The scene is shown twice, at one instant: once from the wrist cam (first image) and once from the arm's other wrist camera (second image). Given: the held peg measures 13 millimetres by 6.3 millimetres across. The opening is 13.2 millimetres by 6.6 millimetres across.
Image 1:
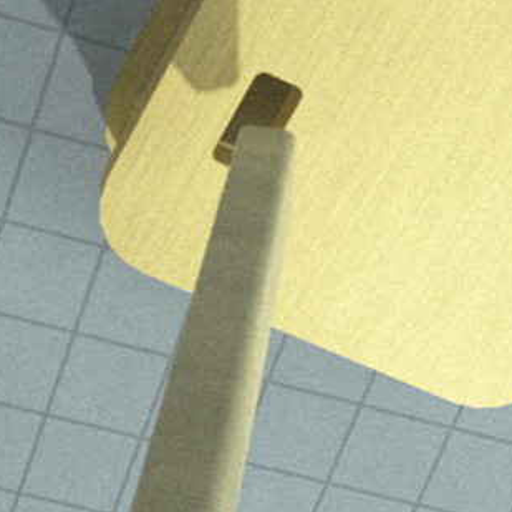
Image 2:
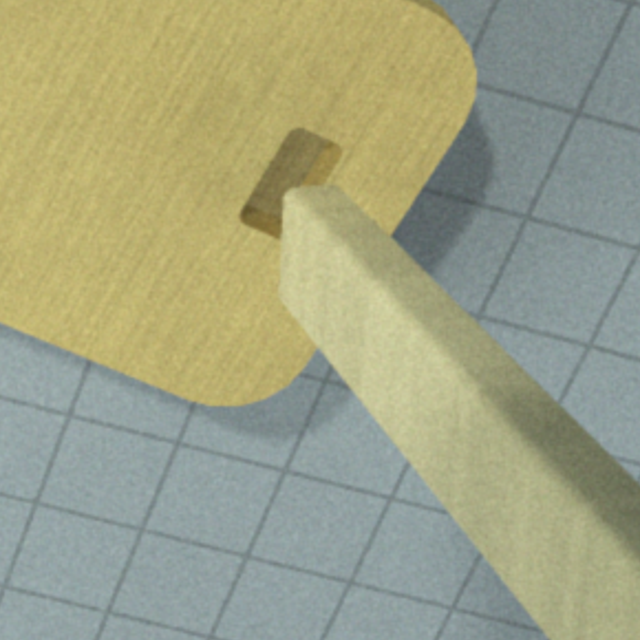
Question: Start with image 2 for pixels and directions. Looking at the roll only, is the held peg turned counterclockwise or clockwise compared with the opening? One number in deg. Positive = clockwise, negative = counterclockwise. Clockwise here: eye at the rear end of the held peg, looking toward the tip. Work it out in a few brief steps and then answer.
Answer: Across its tip, its midline runs from [285, 243] to [329, 238]
Matched to the opening, that would run from [288, 234] to [326, 247]
So it's rolled about 25° counterclockwise
So: -25
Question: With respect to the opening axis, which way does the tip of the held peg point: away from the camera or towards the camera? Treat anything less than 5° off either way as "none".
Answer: none
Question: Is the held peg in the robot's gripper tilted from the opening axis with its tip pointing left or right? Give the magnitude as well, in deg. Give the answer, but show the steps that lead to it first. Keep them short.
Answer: Tip at [307, 241]
50 mm back along its center line: [572, 537]
If it were straight, that would be at [414, 600]
The difference has a component of 170.5 px right
At about 14.0 px/mm, that's 170.5 / 14.0 = 12.2 mm
Its rear end leans asin(12.2 / 50) = 14° that way, so its tip points left
So: left, 14°
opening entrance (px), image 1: [257, 124]
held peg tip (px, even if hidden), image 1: [266, 173]
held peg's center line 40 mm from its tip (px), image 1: [199, 455]
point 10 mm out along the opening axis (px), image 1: [265, 165]
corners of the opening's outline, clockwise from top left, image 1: [258, 68], [307, 90], [255, 179], [208, 158]
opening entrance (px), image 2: [290, 184]
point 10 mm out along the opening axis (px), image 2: [304, 232]
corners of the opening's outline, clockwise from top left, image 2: [293, 124], [346, 147], [287, 243], [234, 220]
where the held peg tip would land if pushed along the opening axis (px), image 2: [290, 184]
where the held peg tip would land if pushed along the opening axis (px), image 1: [256, 124]
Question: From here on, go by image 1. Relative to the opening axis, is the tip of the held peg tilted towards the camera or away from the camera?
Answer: towards
